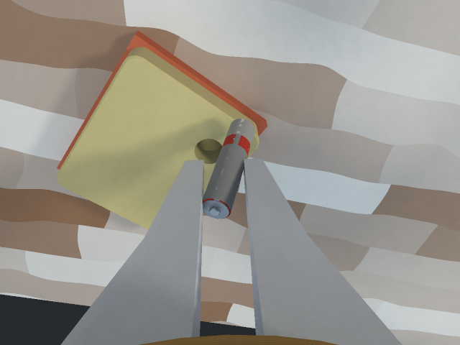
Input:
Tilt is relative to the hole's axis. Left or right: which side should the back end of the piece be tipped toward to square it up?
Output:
Right

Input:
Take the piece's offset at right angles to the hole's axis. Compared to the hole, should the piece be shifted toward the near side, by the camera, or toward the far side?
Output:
Toward the far side, 15.3 mm.

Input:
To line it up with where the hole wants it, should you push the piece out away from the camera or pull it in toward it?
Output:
Push out

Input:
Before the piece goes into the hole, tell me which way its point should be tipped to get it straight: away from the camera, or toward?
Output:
Away

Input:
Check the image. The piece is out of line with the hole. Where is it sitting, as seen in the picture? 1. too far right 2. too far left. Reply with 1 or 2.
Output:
1
